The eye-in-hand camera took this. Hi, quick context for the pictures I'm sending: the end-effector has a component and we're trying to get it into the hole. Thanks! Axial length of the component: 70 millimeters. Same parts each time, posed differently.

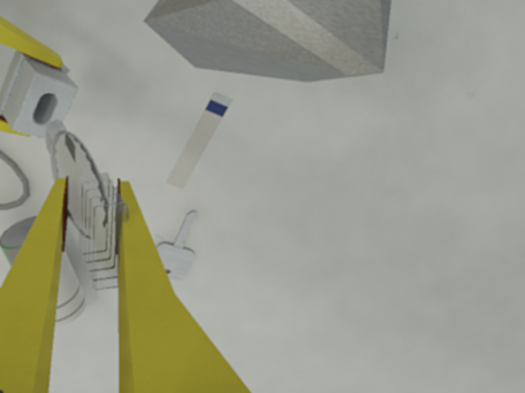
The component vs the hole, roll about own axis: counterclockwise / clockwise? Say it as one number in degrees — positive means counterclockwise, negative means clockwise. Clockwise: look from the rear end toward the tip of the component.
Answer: 25
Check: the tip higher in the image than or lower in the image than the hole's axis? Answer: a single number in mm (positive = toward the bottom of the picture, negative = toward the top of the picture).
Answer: 3
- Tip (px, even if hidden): (54, 135)
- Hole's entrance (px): (45, 109)

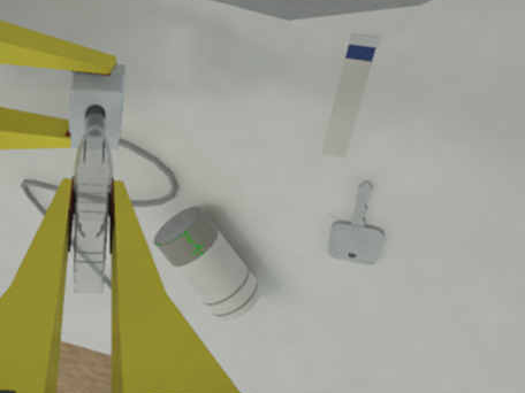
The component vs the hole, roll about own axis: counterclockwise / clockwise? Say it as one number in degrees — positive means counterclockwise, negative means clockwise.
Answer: 0
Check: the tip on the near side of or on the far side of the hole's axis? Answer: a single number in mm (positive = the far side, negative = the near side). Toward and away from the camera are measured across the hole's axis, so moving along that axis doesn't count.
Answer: 0
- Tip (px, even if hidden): (95, 128)
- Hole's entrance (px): (95, 121)

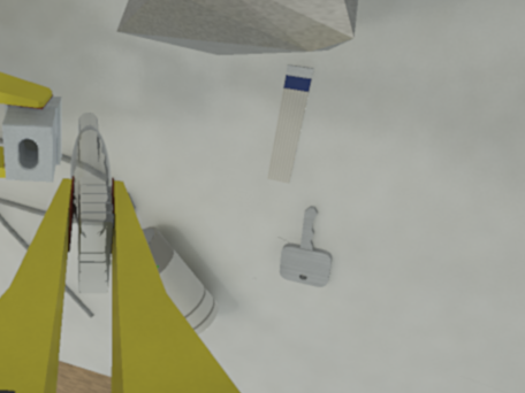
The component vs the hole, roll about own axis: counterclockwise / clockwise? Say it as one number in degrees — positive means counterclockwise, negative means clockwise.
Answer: 0
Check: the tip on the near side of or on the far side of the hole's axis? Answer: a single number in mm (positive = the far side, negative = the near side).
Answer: -15
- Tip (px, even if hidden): (87, 127)
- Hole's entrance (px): (28, 154)

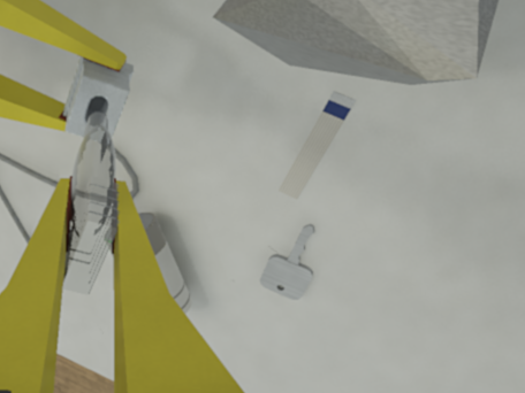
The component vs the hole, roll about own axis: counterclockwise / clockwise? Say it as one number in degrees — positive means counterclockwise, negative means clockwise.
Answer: 0
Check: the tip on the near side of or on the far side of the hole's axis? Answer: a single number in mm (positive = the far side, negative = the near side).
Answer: 0
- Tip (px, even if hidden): (95, 126)
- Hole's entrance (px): (96, 112)

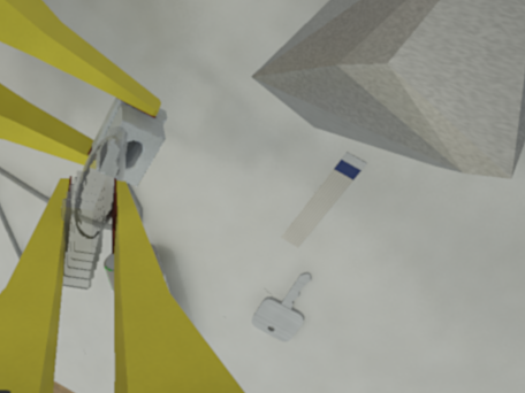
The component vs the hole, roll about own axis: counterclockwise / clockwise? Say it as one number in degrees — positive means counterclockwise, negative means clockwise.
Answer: 22
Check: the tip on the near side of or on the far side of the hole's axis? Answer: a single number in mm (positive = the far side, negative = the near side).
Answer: -9
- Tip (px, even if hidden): (117, 142)
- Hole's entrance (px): (130, 155)

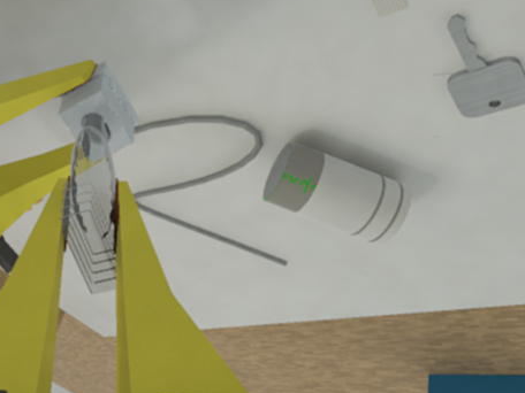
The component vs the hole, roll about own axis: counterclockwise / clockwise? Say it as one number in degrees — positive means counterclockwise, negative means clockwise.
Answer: -13
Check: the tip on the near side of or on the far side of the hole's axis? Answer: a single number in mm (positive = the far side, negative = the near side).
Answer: -2
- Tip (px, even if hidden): (95, 128)
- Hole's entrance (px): (96, 129)

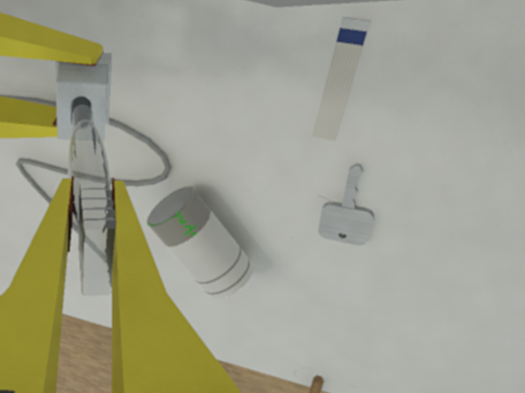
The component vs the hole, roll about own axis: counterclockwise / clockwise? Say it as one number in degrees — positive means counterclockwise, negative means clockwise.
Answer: -1
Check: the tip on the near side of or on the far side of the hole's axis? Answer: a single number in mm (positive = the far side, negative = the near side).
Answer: -2
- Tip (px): (82, 119)
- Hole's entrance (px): (81, 112)

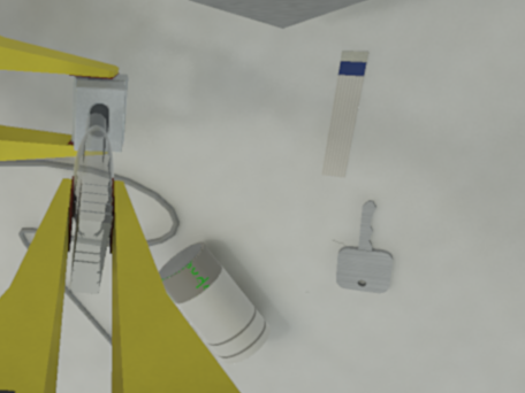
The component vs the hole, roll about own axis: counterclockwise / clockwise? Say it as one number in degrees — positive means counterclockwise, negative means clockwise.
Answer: -5
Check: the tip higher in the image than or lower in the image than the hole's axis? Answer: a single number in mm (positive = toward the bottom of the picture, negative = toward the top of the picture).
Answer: 1
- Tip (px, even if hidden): (95, 128)
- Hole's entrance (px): (99, 120)
